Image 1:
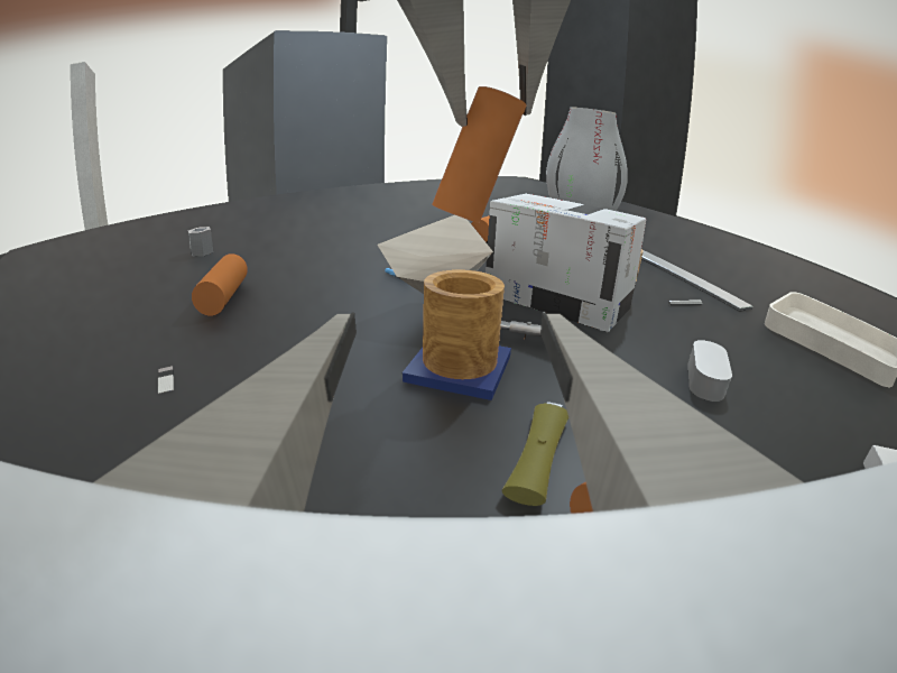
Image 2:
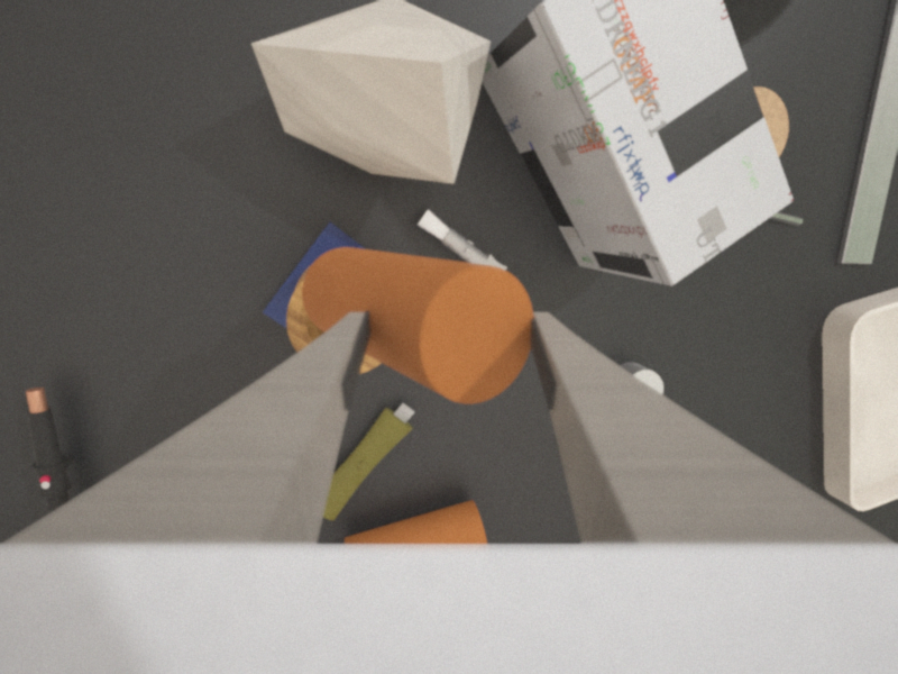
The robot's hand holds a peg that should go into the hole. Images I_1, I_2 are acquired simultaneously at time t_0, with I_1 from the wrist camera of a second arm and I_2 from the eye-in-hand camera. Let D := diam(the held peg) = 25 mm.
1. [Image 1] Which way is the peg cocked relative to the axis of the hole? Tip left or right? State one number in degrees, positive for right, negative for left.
-18

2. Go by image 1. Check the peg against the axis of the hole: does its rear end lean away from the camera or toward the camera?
Away

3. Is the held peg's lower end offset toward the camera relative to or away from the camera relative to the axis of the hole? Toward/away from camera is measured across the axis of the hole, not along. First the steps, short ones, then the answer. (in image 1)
Tip at [455, 213], hole at [464, 282]
Gap along the axis ≈ 31.1 mm
Pushed straight in, it lands at [453, 273]
Its miss has a component of 9.0 px away from the camera
Scale that way ≈ 0.67 px/mm
Offset = 9.0 / 0.67 = 13.4 mm
Final answer: Away
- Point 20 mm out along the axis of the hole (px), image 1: [466, 243]
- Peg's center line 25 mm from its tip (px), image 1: [474, 166]
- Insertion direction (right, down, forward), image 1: [-0.04, 0.89, 0.45]
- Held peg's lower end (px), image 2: [346, 292]
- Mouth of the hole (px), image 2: [345, 321]
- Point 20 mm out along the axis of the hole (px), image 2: [347, 334]
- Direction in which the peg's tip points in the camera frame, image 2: [-0.54, -0.19, 0.82]
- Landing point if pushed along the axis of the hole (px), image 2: [343, 278]
